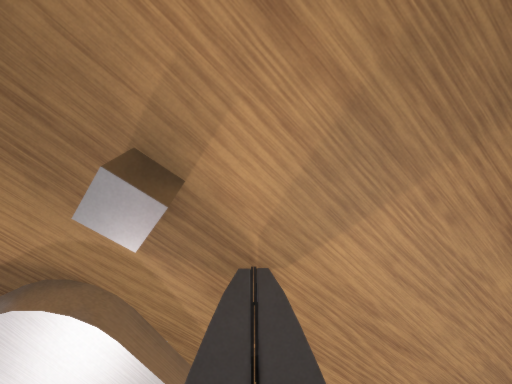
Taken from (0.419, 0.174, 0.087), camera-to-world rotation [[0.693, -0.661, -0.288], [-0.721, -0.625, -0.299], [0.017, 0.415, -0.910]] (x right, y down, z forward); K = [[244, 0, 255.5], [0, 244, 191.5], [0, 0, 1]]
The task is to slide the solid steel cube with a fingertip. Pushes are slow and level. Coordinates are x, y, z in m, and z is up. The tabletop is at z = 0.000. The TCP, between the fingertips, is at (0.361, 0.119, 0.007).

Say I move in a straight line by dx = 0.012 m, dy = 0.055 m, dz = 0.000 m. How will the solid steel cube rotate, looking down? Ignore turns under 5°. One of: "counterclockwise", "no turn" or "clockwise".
counterclockwise

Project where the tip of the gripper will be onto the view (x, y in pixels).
(163, 182)
